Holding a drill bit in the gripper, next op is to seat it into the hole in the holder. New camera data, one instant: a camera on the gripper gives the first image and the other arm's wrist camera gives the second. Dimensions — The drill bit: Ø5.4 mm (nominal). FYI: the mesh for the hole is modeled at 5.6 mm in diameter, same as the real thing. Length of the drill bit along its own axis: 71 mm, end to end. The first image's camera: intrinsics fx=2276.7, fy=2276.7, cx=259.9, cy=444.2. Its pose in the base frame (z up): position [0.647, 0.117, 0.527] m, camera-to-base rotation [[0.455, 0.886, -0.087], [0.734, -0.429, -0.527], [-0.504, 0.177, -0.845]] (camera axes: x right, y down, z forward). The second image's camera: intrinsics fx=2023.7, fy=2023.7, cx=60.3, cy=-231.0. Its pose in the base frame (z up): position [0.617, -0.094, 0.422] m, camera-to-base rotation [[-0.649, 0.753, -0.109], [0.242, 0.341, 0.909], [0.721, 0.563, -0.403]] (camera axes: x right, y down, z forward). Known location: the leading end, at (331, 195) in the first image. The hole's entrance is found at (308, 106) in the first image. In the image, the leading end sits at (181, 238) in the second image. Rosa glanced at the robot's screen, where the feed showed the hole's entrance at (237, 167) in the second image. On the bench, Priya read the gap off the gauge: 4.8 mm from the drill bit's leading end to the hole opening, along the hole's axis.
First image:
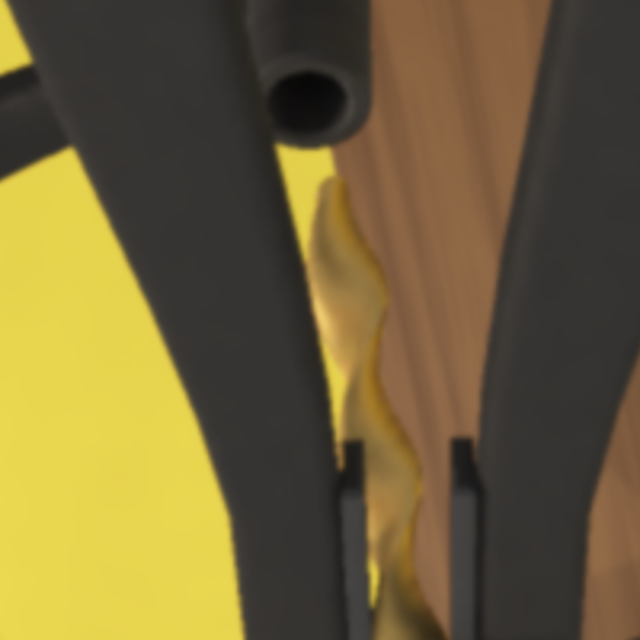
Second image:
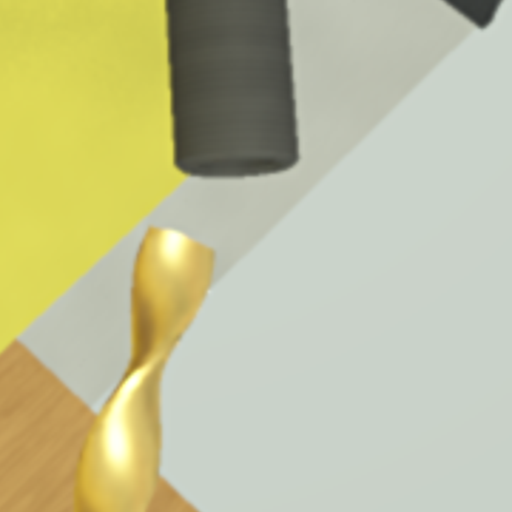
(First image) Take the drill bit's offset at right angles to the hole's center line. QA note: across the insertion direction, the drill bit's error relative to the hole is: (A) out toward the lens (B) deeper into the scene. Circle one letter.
B

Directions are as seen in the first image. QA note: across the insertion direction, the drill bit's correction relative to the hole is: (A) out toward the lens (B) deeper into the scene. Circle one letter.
A

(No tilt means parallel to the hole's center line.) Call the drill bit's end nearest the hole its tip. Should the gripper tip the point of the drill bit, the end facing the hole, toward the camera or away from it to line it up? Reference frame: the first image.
Away from it

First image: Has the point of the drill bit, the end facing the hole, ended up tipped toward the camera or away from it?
Toward the camera

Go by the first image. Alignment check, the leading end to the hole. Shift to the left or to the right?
left

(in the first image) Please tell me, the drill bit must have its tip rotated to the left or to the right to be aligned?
To the right.

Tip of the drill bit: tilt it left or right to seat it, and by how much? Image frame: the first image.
Right by 9°

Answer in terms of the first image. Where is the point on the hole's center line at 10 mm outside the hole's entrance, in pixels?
(306, 207)

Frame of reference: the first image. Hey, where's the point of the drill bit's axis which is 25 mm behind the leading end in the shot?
(390, 532)

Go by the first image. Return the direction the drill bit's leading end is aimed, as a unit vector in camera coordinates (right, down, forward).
[-0.14, -0.91, 0.40]

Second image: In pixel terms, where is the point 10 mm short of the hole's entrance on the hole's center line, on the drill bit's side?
(247, 314)

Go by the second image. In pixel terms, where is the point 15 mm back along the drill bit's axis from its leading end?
(121, 458)

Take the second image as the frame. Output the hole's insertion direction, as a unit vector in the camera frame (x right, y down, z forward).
[-0.04, -0.93, 0.36]

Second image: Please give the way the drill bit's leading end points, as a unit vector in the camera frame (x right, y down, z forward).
[0.29, -0.89, 0.34]

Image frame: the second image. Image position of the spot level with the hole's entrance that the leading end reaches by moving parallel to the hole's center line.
(178, 169)

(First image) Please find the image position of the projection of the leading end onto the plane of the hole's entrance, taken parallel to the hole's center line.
(332, 148)
